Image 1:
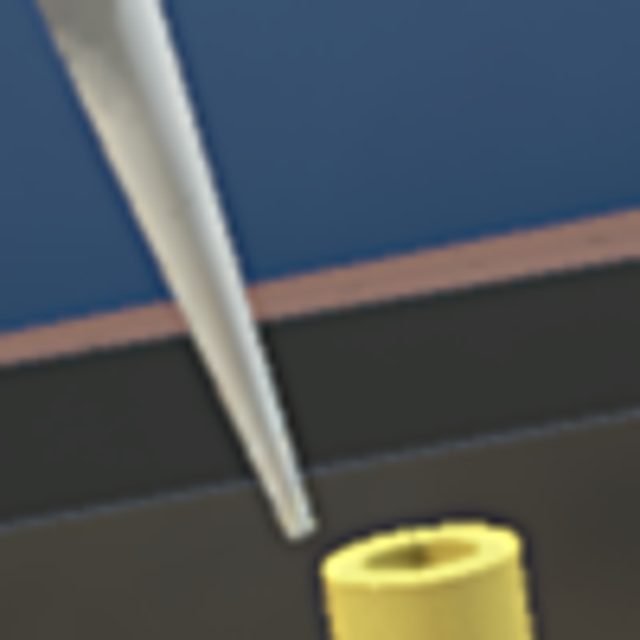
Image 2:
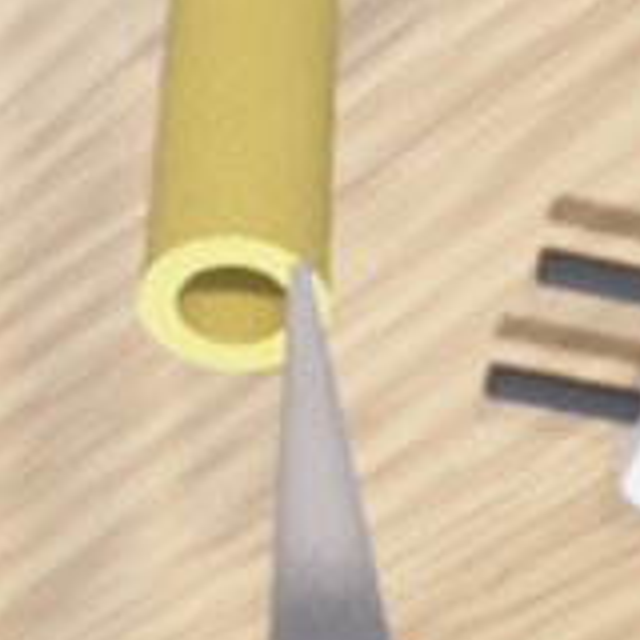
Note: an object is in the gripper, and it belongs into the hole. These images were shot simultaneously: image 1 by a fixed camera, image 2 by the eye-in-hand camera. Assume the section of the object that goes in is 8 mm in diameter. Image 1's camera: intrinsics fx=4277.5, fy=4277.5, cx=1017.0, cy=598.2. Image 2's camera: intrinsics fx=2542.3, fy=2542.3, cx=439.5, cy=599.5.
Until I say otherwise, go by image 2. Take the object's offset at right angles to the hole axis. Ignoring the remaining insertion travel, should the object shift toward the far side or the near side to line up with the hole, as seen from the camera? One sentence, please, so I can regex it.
It should shift toward the far side.

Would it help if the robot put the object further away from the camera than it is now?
Yes

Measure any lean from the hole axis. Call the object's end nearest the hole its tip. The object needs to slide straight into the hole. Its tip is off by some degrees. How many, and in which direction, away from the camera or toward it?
11 degrees, away from the camera.

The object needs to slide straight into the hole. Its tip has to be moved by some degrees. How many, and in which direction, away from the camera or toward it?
11 degrees, toward the camera.

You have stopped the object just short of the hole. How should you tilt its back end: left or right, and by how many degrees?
Left, 4°

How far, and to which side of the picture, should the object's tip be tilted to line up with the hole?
4° to the right

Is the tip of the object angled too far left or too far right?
Too far left

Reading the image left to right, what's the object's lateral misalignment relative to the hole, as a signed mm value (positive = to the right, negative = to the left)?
+4.5 mm

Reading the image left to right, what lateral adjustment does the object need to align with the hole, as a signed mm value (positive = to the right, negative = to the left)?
-4.5 mm
